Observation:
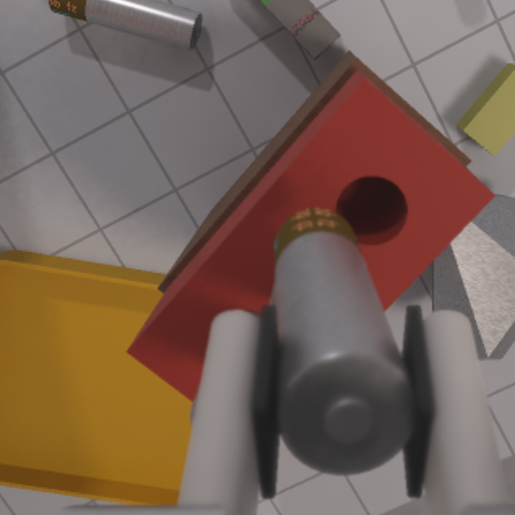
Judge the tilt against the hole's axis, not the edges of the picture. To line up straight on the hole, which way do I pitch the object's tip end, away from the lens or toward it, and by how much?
Away from the lens, 2°
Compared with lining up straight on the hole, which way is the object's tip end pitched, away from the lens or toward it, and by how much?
Toward the lens, 2°
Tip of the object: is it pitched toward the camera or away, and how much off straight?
Toward, 2°
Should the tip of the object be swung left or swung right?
It should be swung right.
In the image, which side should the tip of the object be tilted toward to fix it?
Right
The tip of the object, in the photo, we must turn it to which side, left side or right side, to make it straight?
right
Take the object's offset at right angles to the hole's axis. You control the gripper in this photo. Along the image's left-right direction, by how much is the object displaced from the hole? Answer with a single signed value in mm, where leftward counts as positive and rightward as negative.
+14.2 mm
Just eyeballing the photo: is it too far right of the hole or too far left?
It's too far left.
